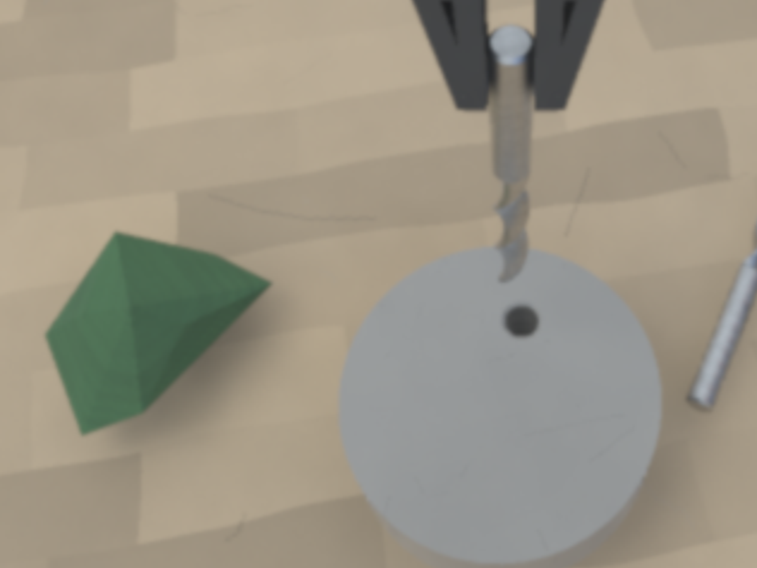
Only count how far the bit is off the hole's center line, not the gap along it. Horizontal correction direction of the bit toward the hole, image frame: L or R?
R
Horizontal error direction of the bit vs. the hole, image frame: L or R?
L
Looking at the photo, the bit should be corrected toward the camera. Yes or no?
Yes
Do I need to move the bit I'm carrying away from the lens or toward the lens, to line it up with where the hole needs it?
I need to move it toward the lens.
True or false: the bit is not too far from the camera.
False
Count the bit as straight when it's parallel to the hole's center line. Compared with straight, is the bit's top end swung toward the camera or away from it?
The top end is swung toward the camera.
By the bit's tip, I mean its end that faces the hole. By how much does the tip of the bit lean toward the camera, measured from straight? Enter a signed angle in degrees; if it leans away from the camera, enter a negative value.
-2°
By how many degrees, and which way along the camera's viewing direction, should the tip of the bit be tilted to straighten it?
2° toward the camera
